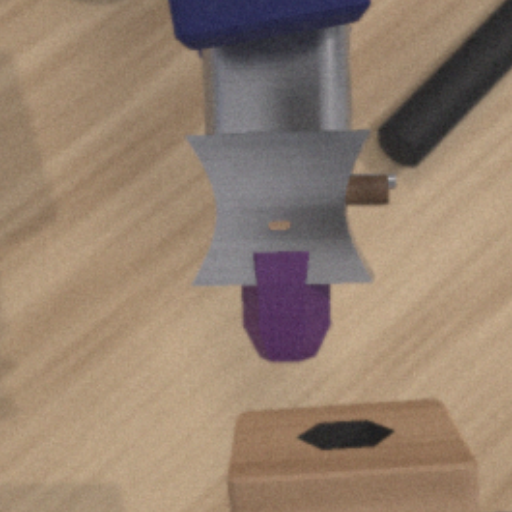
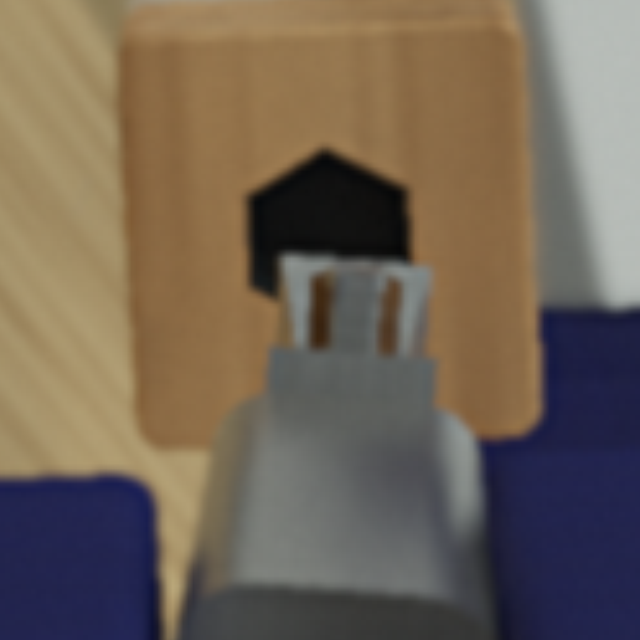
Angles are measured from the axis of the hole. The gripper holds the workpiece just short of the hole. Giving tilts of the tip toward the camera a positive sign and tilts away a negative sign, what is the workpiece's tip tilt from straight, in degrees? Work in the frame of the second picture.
-2°
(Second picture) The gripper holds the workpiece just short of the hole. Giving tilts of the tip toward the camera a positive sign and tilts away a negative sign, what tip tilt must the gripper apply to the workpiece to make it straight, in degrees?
+2°
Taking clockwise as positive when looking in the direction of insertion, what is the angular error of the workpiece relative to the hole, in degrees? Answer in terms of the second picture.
6°
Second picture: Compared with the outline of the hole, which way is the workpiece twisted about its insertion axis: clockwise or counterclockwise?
It's twisted clockwise.
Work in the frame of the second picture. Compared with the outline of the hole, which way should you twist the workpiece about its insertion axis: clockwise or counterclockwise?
Twist it counterclockwise.
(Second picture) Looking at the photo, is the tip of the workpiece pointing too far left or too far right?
It's pointing too far right.
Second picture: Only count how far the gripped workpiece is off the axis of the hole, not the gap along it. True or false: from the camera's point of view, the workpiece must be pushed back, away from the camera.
False
